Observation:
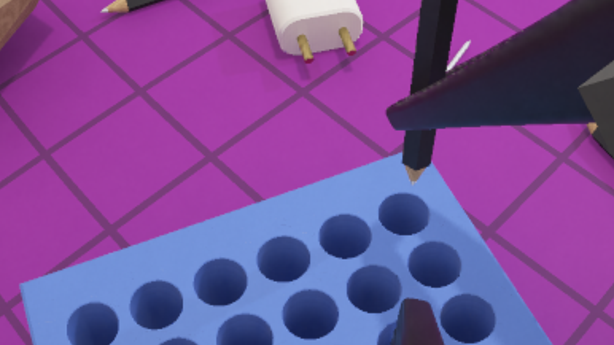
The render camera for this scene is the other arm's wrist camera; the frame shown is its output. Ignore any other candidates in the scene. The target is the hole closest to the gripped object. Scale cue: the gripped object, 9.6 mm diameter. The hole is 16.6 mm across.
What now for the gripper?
It's lined up and straight, so slide it straight in.
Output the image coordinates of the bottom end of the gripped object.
(412, 184)
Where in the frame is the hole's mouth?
(404, 213)
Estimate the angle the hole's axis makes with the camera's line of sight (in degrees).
35
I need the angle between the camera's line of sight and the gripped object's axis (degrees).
37
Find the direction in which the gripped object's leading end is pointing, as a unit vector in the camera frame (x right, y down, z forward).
[-0.10, 0.66, 0.74]
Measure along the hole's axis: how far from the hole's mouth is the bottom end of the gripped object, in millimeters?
14.4 mm
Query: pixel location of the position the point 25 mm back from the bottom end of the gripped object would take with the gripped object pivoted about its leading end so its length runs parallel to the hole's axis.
(419, 131)
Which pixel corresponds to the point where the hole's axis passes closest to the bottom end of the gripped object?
(407, 186)
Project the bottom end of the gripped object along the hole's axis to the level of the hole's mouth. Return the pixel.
(409, 210)
